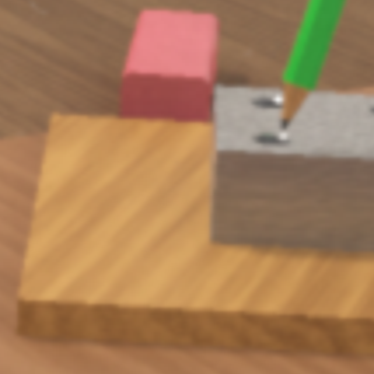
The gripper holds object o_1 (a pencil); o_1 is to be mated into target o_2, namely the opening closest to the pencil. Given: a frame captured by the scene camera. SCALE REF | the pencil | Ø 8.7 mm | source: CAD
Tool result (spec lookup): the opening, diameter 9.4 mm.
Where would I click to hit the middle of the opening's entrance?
(271, 139)

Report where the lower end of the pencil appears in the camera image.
(282, 130)

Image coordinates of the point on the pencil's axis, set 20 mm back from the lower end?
(307, 58)

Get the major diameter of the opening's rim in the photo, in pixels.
36

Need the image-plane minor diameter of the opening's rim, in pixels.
11

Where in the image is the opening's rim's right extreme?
(289, 140)

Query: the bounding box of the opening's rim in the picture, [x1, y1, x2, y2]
[254, 133, 289, 144]

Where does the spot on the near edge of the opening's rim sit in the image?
(271, 144)

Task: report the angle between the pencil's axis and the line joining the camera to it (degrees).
86.8

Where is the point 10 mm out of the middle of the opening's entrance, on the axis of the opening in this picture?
(274, 102)

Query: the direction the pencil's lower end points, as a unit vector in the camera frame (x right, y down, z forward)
[-0.33, 0.94, 0.07]

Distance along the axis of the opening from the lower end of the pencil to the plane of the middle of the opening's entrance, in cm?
0.49 cm

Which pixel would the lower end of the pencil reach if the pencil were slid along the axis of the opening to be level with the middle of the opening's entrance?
(281, 148)

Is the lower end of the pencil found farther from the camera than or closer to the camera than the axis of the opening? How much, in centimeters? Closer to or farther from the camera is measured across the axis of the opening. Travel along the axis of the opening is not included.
Can't tell exactly from this view: probably between 1.70 cm closer and 0.30 cm closer. I'd look again from closer, or from another side.

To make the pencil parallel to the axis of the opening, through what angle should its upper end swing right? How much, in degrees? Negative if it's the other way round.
-14.8

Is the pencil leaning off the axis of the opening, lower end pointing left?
yes

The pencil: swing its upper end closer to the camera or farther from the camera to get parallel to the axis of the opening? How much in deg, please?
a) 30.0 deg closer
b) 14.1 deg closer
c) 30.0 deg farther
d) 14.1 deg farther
b
